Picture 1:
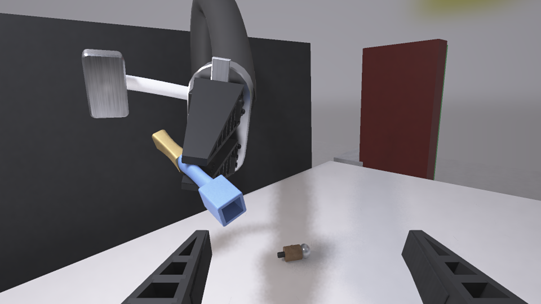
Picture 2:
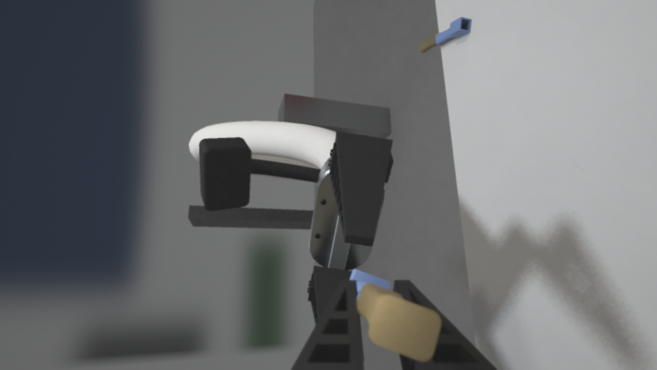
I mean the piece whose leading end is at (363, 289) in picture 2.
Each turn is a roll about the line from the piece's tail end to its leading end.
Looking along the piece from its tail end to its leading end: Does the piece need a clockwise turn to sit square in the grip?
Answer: No
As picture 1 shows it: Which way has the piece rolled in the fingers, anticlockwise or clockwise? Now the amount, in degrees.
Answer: 20° anticlockwise
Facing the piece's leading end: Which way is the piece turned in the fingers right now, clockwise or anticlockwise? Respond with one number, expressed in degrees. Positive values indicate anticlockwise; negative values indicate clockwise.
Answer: 20
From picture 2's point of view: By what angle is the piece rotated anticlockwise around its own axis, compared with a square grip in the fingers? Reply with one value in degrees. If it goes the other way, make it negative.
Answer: -20
